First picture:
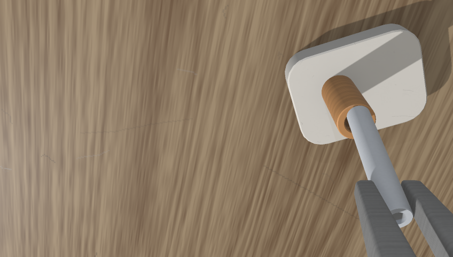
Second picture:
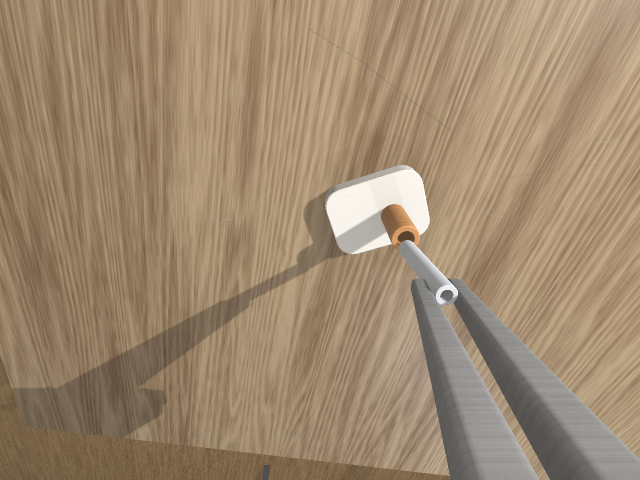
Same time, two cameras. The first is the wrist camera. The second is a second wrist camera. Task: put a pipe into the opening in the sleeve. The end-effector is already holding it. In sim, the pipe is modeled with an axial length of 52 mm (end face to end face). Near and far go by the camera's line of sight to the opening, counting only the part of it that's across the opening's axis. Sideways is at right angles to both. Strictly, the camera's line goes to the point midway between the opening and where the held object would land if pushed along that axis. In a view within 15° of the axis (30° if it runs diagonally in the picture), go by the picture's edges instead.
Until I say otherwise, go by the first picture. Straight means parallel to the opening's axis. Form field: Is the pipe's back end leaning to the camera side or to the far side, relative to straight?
The back end leans 6° to the far side.
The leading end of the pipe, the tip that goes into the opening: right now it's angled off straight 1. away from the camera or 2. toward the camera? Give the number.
2
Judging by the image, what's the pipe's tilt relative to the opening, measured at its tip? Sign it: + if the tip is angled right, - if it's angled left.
6°
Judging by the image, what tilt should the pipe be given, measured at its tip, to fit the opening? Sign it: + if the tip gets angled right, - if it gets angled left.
-6°
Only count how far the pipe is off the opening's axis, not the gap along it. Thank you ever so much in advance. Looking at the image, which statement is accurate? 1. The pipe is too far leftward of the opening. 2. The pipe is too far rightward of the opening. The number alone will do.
2
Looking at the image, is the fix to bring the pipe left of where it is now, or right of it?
The fix is to bring it left.
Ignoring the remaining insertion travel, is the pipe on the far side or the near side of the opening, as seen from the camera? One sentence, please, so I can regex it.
It is on the near side.
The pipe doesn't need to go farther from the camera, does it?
Yes, it does.
